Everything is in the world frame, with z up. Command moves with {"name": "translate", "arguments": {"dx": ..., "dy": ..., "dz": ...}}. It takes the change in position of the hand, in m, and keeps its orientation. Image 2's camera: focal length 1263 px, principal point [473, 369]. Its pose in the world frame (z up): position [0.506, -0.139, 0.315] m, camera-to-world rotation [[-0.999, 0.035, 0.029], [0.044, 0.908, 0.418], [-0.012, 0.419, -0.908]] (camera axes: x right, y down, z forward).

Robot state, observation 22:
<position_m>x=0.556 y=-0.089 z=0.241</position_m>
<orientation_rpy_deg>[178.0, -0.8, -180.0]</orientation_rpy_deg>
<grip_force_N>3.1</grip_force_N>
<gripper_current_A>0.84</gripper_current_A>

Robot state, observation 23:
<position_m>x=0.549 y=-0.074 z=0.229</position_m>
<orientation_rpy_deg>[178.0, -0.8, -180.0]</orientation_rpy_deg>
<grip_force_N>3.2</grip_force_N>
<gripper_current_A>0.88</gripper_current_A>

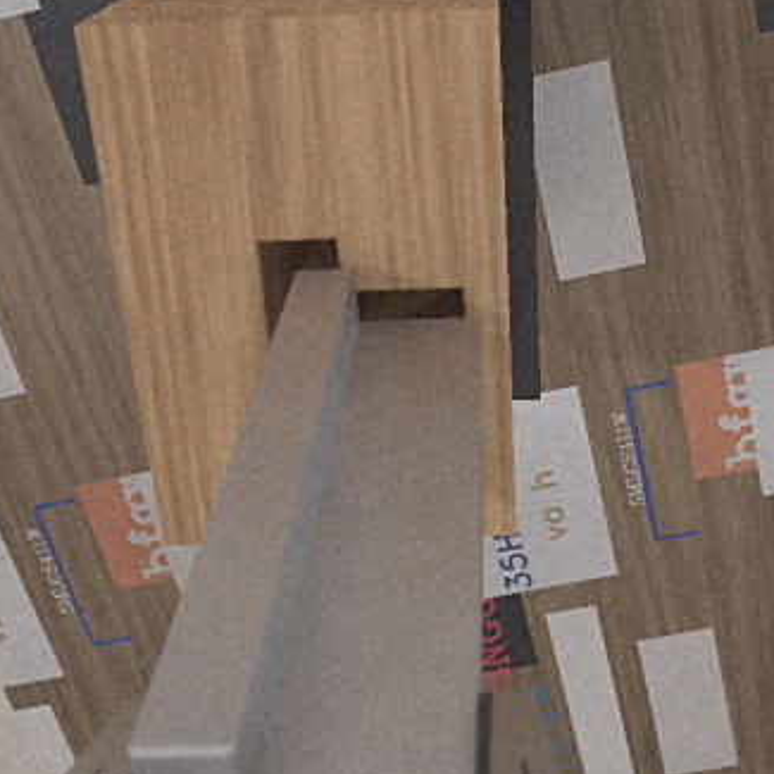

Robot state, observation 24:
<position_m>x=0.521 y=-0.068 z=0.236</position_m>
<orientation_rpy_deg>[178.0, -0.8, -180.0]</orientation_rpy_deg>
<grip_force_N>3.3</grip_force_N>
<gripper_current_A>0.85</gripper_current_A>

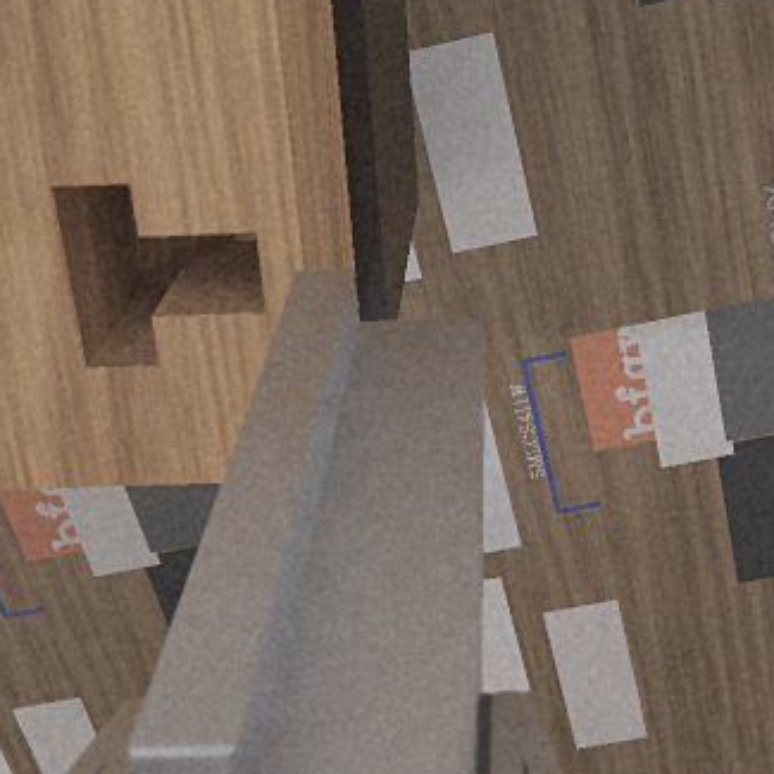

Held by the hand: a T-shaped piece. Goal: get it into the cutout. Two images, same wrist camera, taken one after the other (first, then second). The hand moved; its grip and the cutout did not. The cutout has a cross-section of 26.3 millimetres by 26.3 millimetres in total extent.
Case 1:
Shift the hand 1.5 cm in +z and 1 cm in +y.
{"name": "translate", "arguments": {"dx": 0.000, "dy": 0.010, "dz": 0.015}}
